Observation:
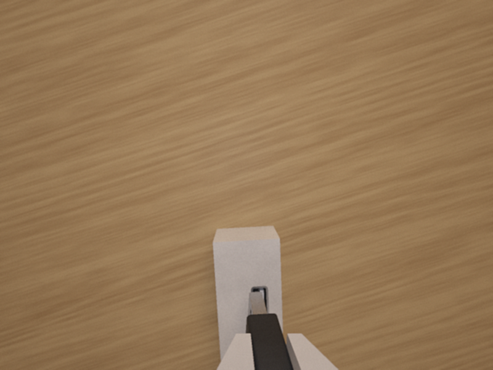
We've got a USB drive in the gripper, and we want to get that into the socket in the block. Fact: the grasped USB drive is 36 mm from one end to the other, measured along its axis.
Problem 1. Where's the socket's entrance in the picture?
(260, 303)
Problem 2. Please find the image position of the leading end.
(254, 305)
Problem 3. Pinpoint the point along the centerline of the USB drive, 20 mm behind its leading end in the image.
(265, 358)
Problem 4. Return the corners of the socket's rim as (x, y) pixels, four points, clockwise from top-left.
(252, 288), (266, 287), (267, 318), (254, 319)
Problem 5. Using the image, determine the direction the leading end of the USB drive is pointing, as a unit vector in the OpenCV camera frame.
[-0.12, -0.30, 0.95]
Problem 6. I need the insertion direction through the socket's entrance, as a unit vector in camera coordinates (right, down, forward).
[-0.03, -0.13, 0.99]
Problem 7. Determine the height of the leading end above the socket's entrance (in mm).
6 mm
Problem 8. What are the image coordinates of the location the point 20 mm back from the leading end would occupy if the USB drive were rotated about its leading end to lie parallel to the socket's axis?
(259, 347)
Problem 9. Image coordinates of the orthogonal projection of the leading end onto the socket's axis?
(261, 312)
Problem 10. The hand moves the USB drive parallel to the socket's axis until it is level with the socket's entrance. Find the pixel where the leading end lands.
(253, 296)
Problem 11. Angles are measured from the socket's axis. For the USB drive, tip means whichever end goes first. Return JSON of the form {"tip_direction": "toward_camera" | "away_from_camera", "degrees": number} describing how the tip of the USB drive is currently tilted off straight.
{"tip_direction": "toward_camera", "degrees": 11}
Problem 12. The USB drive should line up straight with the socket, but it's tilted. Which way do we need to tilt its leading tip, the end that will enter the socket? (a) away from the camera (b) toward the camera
a
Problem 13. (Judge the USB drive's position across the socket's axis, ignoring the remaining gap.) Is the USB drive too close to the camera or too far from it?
Too close
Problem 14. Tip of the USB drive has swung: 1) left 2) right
1
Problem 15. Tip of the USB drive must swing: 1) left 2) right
2
